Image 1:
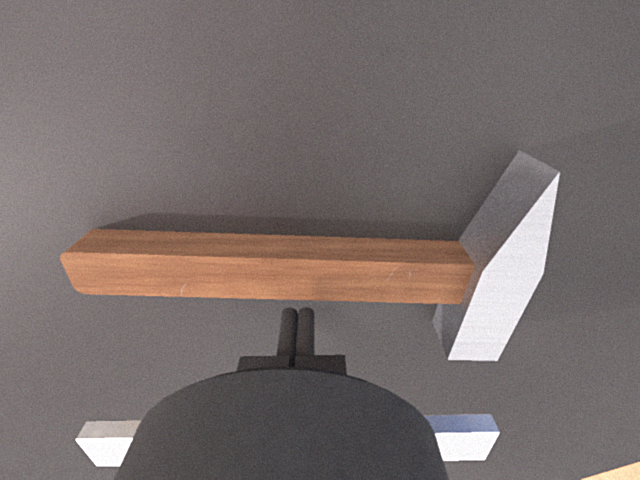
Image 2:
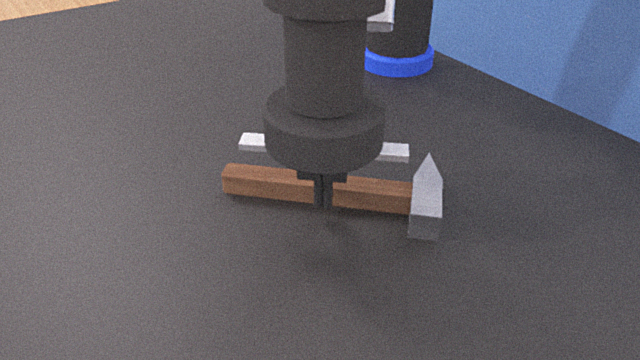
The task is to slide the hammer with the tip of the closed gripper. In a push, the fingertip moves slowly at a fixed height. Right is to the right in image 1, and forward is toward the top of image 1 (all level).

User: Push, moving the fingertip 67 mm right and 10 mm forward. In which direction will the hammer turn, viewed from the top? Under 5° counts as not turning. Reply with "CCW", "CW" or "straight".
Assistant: straight

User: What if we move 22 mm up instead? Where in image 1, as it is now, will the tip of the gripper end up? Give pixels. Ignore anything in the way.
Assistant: (295, 358)

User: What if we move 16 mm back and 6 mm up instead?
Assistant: (298, 353)
